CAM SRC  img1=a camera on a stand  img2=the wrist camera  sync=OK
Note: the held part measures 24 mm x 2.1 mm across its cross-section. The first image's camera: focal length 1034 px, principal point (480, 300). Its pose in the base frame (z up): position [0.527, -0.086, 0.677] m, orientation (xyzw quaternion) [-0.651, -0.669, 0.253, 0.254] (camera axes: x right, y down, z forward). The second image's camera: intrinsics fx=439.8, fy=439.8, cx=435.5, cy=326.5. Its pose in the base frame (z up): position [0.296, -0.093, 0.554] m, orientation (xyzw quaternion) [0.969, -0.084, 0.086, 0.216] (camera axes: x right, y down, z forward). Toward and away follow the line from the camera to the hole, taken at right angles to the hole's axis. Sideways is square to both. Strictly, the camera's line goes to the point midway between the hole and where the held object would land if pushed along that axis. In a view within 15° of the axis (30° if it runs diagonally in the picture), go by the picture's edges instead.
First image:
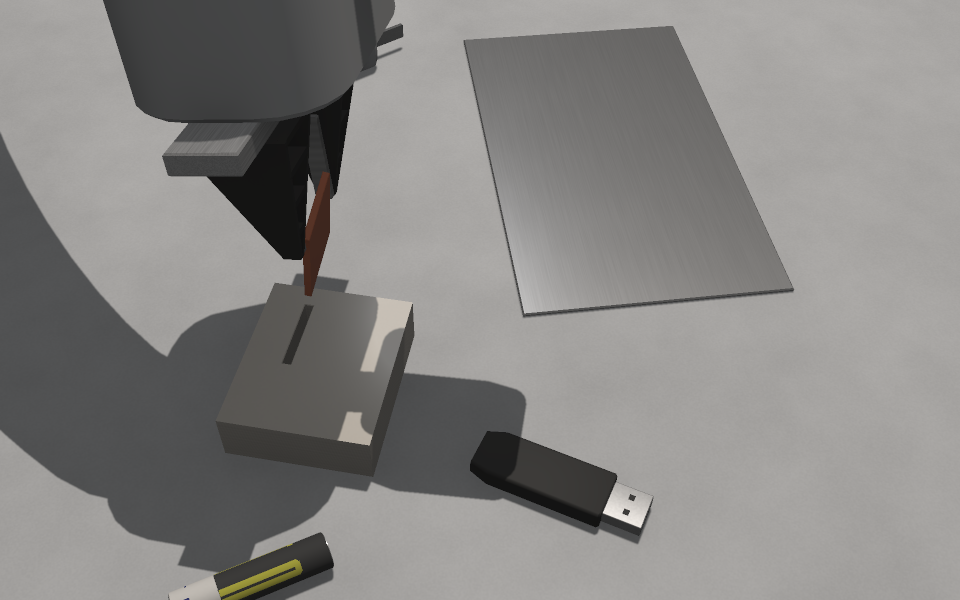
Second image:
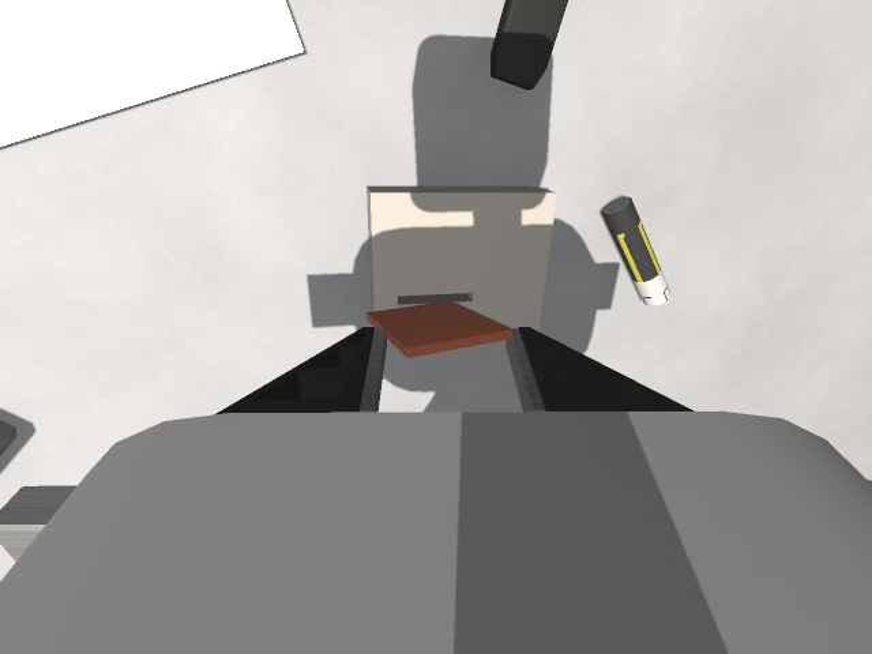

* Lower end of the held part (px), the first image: (317, 263)
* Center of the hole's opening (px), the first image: (298, 333)
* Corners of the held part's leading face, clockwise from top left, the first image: (323, 231), (330, 232), (311, 297), (304, 295)
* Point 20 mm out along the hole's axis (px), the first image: (290, 291)
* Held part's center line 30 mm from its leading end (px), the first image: (316, 209)
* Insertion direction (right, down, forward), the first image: [-0.01, 0.67, 0.74]
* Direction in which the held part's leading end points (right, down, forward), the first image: [-0.12, 0.49, 0.87]
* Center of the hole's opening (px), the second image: (436, 299)
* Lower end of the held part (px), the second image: (410, 309)
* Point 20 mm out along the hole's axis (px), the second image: (450, 323)
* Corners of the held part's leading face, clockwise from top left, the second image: (366, 312), (450, 300), (450, 307), (366, 320)
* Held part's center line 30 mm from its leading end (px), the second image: (459, 340)
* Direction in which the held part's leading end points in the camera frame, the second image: [-0.39, -0.25, 0.89]
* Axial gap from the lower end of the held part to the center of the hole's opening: 21 mm
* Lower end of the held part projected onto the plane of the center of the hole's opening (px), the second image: (399, 284)
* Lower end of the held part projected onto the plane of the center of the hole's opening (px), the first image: (324, 308)
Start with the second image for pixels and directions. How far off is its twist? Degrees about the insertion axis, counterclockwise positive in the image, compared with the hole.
+2
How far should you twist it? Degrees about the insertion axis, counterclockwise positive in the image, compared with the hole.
-2
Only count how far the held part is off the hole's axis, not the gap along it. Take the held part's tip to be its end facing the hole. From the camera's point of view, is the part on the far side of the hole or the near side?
The near side
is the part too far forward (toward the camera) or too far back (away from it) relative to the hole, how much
too far forward, 10 mm
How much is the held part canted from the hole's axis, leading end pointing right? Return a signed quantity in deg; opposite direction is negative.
-14
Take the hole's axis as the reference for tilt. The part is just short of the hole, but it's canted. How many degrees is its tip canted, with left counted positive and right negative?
+14°
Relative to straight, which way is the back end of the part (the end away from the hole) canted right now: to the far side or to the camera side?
Camera side
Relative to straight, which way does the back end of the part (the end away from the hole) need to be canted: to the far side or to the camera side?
Far side
